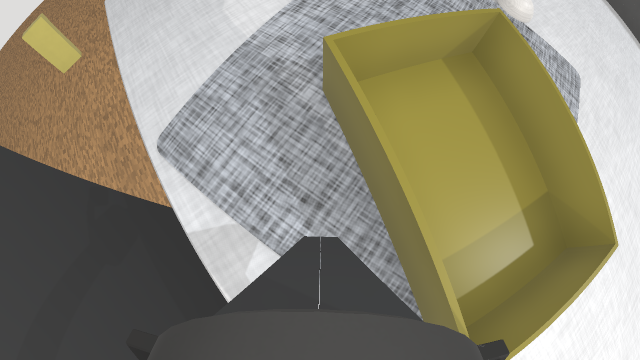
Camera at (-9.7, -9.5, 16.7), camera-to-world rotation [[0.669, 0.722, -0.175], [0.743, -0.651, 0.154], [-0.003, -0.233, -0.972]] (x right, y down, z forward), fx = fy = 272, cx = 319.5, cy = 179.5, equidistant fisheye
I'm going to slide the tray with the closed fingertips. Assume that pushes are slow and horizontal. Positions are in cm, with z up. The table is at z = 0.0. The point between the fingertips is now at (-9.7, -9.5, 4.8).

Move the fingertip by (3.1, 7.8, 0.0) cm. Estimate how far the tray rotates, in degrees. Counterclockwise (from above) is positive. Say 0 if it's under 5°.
0
